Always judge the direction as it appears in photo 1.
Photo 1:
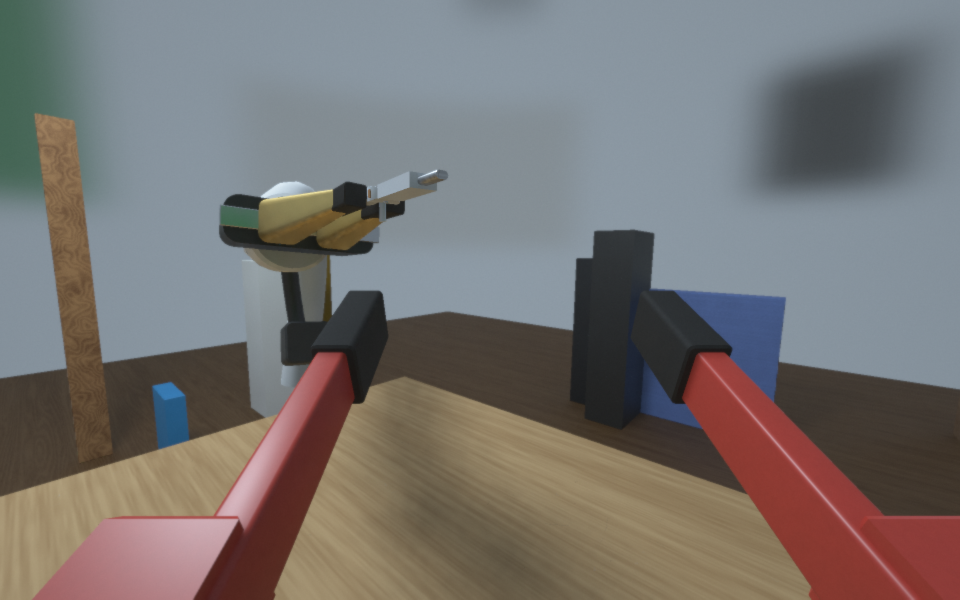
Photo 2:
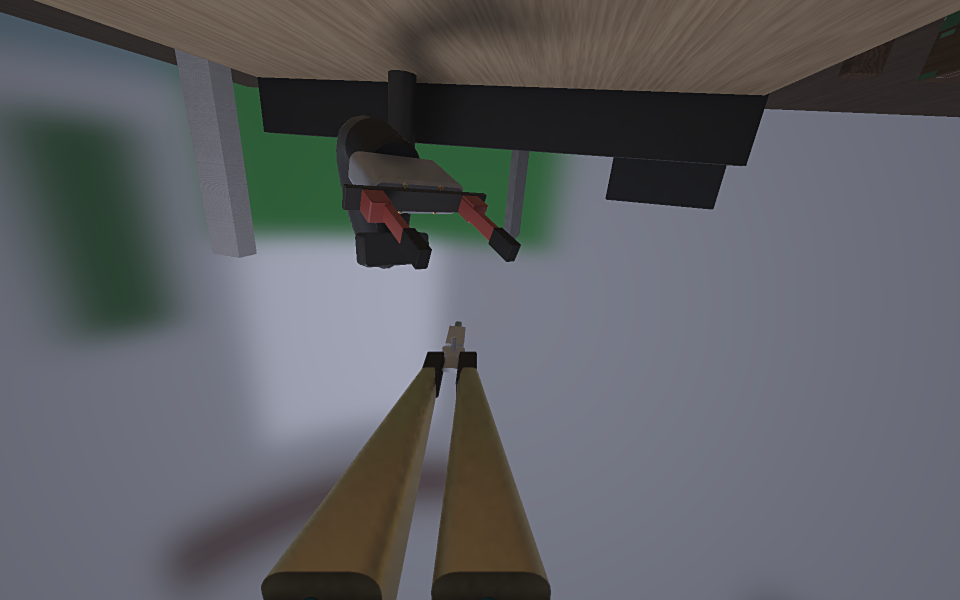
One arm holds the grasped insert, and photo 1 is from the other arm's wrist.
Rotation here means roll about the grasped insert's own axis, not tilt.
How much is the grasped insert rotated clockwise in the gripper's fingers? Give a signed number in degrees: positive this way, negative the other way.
-5
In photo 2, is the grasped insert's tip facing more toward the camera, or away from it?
Away
